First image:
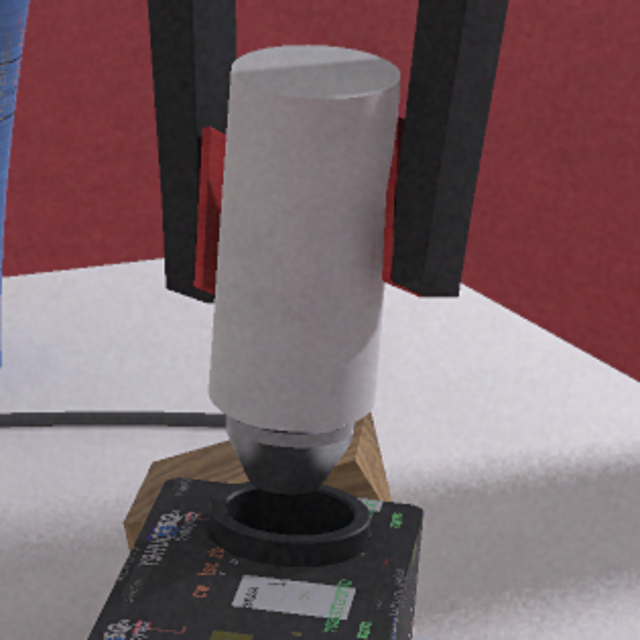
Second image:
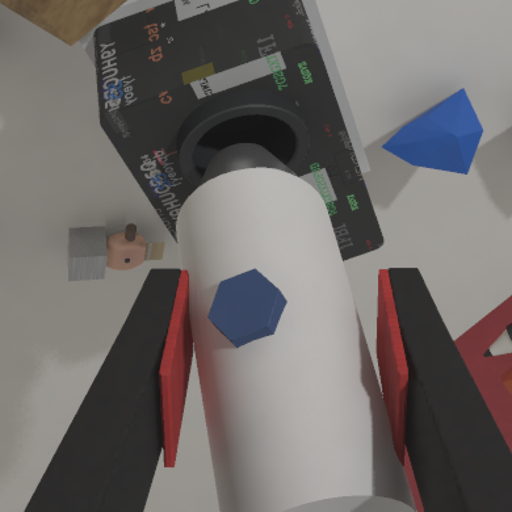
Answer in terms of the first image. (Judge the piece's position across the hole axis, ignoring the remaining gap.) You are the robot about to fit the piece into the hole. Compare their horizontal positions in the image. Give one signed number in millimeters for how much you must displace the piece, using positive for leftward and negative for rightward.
-1.3 mm
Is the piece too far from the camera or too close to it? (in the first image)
Too far from the camera, by 2.8 mm.
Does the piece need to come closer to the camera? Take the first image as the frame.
Yes.
